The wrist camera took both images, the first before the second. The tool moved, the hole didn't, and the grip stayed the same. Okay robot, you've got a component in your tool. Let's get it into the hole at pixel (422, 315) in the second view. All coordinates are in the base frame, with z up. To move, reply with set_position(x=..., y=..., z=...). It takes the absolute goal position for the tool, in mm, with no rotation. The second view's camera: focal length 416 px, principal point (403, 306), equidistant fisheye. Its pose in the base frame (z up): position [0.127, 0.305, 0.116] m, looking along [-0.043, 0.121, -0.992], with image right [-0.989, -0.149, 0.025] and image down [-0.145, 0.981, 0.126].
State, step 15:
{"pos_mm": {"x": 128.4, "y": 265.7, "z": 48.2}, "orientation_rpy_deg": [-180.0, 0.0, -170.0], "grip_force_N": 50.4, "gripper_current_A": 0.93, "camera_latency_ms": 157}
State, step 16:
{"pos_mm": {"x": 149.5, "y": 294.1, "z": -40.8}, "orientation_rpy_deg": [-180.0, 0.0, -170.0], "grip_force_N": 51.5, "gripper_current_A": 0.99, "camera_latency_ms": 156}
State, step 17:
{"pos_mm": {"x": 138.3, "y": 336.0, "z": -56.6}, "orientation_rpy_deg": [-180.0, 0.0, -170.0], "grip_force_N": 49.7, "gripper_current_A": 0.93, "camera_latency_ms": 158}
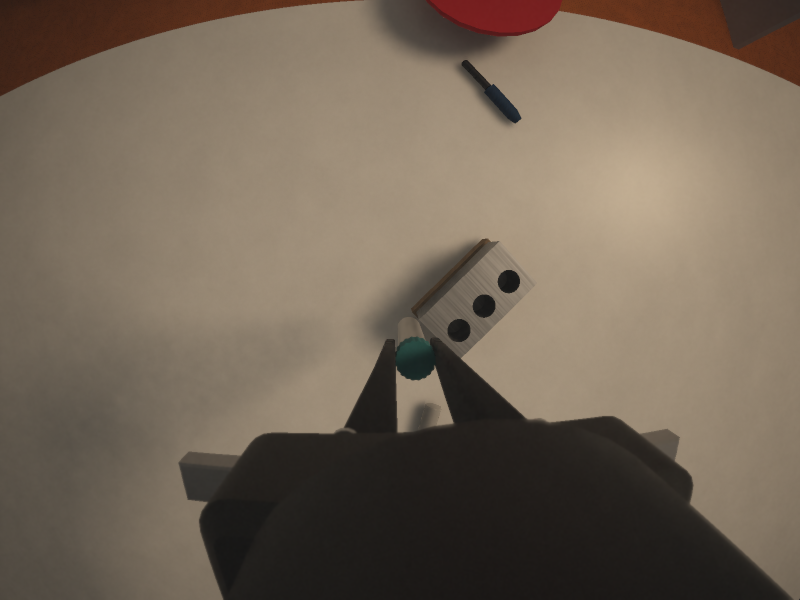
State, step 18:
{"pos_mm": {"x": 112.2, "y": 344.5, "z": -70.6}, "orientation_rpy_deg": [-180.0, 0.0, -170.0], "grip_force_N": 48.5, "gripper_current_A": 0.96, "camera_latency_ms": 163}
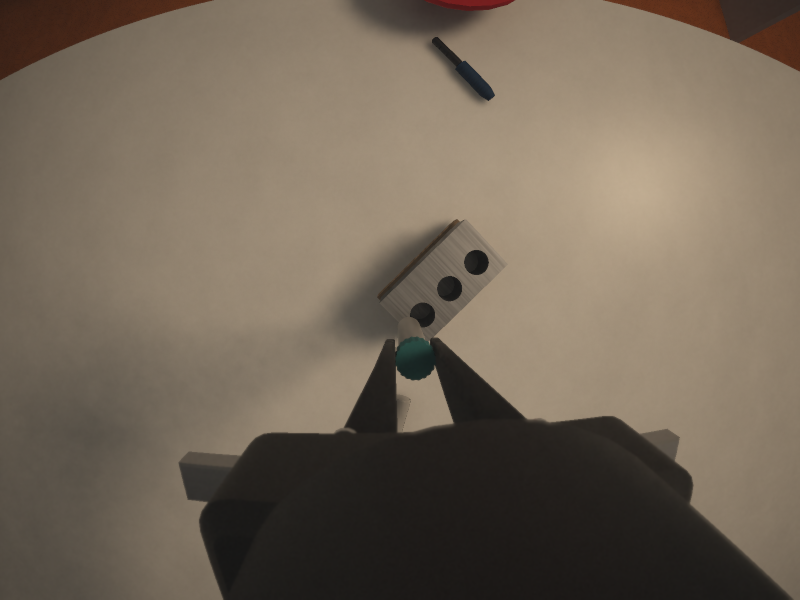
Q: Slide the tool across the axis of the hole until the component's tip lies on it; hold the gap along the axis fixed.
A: set_position(x=104.3, y=337.8, z=-70.6)

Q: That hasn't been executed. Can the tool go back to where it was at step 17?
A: set_position(x=138.3, y=336.0, z=-56.6)

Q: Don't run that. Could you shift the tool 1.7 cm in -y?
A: set_position(x=112.2, y=327.5, z=-70.6)

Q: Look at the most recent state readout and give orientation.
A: [-180.0, 0.0, -170.0]
